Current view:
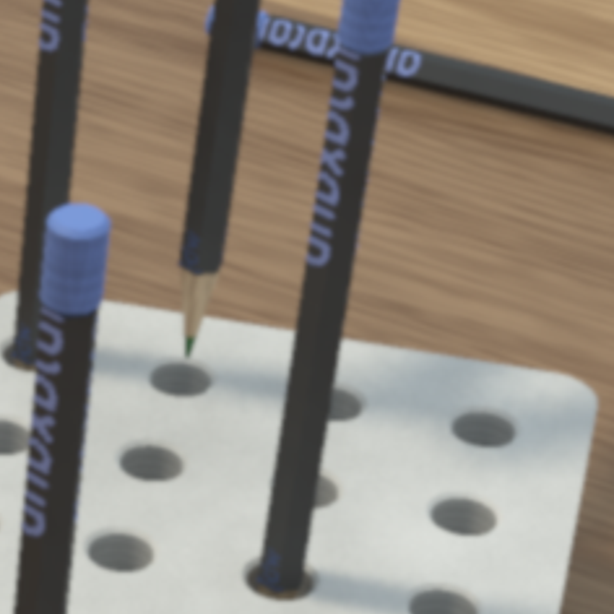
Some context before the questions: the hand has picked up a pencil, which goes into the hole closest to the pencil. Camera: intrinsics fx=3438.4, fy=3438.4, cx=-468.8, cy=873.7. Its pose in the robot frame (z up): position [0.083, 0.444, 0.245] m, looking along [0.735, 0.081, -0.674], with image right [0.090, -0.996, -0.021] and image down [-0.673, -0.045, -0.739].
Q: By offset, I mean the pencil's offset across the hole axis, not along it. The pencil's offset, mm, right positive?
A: 0.8 mm
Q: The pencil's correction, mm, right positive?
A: -0.8 mm
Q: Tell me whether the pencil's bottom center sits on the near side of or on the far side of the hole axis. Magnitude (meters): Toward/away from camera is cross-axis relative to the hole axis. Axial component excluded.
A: Far side, 0.0010 m
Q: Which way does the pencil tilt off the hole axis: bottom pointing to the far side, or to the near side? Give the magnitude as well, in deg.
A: Far side, 1°
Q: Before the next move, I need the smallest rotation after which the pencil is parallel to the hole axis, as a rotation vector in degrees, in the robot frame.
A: [-1, 1, 0]
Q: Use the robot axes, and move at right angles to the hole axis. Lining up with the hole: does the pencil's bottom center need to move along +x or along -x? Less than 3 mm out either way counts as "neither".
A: neither
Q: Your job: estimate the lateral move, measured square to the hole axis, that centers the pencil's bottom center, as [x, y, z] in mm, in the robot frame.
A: [-0.9, 1.0, 0.0]
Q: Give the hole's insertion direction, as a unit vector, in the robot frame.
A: [0.00, 0.00, -1.00]
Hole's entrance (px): [180, 376]
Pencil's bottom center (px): [187, 356]
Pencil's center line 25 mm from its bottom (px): [202, 247]
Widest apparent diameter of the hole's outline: 63 px
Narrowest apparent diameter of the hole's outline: 35 px
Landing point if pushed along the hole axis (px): [185, 374]
